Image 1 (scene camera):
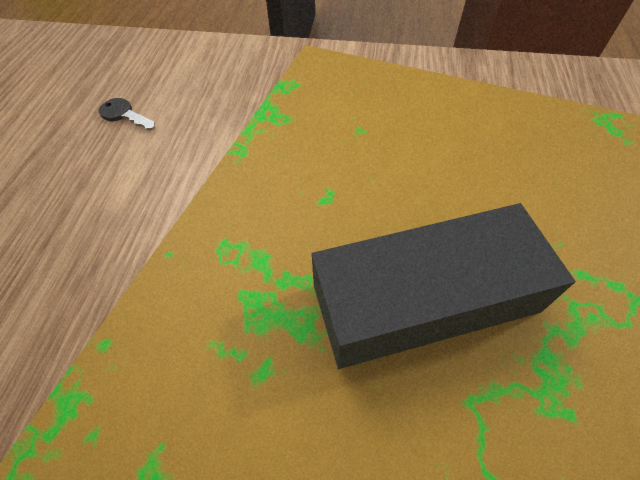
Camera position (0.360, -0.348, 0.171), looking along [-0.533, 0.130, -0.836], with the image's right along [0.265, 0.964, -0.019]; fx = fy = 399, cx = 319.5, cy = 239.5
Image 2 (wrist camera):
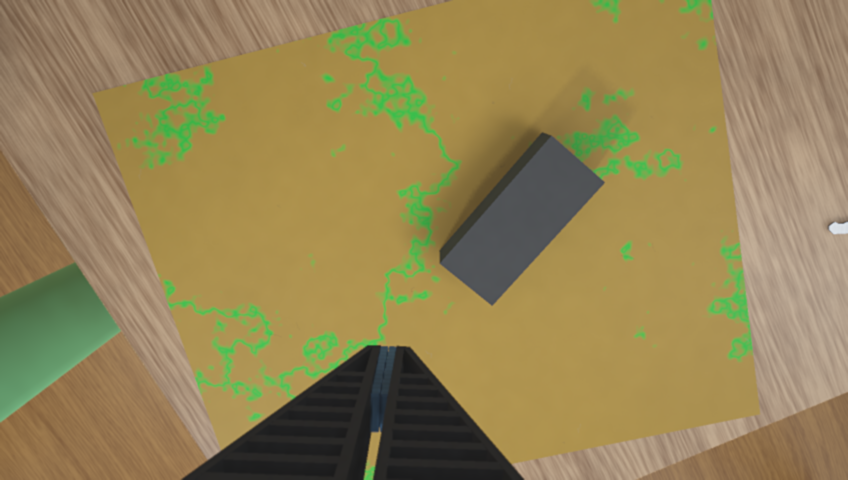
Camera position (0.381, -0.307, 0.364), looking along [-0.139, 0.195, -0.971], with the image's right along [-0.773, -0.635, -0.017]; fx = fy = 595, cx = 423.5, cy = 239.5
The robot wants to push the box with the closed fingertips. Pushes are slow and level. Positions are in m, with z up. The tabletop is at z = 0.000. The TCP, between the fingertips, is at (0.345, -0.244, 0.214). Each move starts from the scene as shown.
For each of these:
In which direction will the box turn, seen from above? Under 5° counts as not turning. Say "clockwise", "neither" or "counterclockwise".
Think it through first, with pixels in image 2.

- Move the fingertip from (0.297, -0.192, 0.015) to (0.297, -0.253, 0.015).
Center of mass: (517, 218)
Path: (419, 326) to (483, 254)
Looking along the push, its line passes 0.001 m left of the center of mass.
That leaves almost no lever to turn it.
Answer: neither

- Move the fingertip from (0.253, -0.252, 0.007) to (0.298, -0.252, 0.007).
Center of mass: (517, 218)
Path: (534, 294) to (480, 250)
Looking along the push, its line passes 0.030 m left of the center of mass.
Pushing on the left turns it clockwise.
Answer: clockwise

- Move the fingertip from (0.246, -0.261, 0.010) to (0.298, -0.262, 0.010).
Center of mass: (517, 218)
Path: (553, 292) to (491, 241)
Looking along the push, its line passes 0.021 m left of the center of mass.
Pushing on the left turns it clockwise.
Answer: clockwise

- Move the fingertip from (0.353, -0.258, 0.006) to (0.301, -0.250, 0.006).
Center of mass: (517, 218)
Path: (418, 187) to (475, 249)
Looking along the push, its line passes 0.033 m right of the center of mass.
Pushing on the right turns it counterclockwise.
Answer: counterclockwise

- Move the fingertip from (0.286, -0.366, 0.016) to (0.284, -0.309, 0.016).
Center of mass: (517, 218)
Path: (627, 119) to (563, 197)
Looking along the push, its line passes 0.013 m left of the center of mass.
Pushing on the left turns it clockwise.
Answer: clockwise

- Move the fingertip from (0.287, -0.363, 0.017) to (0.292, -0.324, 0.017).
Center of mass: (517, 218)
Path: (623, 122) to (570, 170)
The line of the push goes through the center of mass.
That leaves almost no lever to turn it.
Answer: neither

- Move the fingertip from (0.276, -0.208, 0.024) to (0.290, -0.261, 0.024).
Center of mass: (517, 218)
Path: (463, 334) to (502, 255)
The line of the push goes through the center of mass.
That leaves almost no lever to turn it.
Answer: neither

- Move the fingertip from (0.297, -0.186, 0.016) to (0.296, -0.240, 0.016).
Center of mass: (517, 218)
Path: (414, 334) to (471, 270)
The line of the push goes through the center of mass.
That leaves almost no lever to turn it.
Answer: neither
